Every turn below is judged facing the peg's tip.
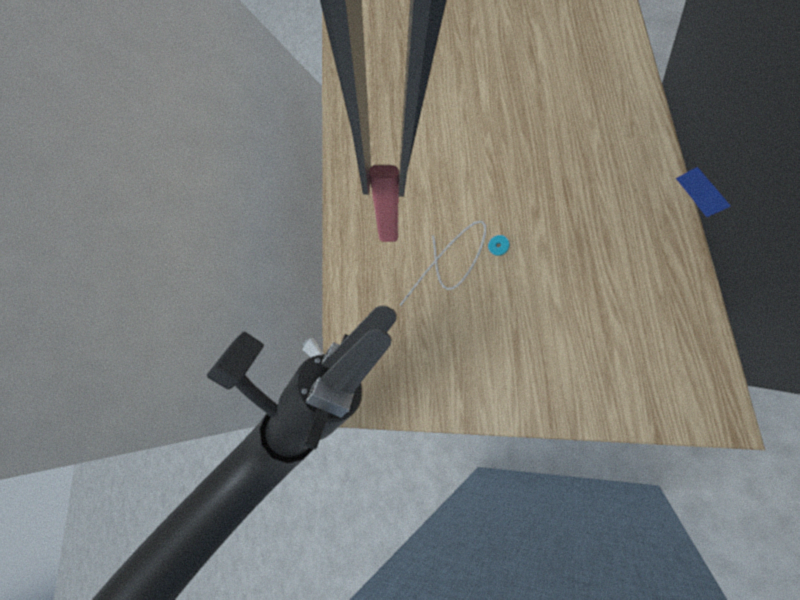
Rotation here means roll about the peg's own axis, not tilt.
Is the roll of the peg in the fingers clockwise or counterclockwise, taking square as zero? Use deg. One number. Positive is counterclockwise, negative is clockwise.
-1

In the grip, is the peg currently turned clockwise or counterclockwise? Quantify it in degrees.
Clockwise, 1°

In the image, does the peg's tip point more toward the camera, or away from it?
Away
